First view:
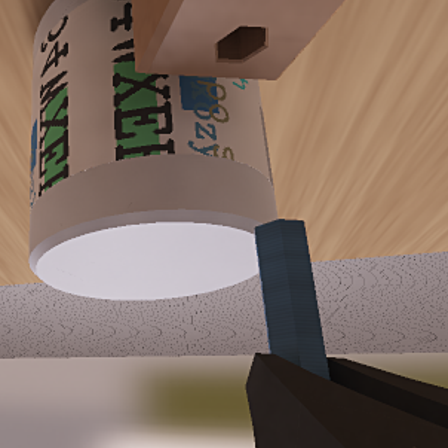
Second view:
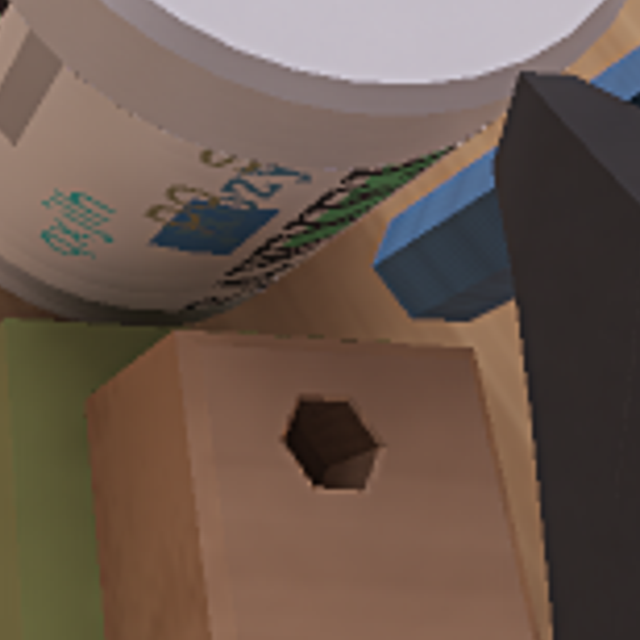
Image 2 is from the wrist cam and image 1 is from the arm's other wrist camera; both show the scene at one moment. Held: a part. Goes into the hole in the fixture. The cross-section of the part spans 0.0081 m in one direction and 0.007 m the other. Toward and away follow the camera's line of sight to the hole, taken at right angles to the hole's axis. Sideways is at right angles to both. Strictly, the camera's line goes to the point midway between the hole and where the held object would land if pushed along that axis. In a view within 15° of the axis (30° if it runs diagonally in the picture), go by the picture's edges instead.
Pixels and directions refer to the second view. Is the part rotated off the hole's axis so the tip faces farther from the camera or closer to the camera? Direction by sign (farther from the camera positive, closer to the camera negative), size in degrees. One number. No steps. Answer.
0
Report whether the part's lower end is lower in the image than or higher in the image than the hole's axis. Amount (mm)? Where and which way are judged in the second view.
Higher, 8 mm
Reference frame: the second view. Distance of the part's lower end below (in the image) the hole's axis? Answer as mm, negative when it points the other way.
-8
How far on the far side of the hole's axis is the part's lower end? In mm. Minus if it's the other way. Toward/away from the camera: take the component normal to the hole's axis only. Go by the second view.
-3
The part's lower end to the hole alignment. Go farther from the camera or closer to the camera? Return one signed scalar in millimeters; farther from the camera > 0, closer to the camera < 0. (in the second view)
3
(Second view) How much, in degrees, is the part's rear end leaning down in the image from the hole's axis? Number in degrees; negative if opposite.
0
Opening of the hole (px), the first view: (241, 45)
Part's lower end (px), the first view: (278, 227)
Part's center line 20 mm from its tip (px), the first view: (295, 344)
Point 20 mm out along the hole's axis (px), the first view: (254, 142)
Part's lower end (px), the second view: (427, 271)
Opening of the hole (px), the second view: (333, 443)
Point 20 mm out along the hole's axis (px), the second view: (442, 397)
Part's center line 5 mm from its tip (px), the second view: (462, 250)
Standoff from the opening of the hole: 32 mm
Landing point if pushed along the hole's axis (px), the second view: (258, 372)
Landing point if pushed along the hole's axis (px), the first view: (255, 70)
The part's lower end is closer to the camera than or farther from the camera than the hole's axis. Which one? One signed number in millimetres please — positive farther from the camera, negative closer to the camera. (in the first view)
8
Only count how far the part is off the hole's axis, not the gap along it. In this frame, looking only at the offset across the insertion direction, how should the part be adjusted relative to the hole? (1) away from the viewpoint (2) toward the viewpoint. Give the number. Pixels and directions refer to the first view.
2
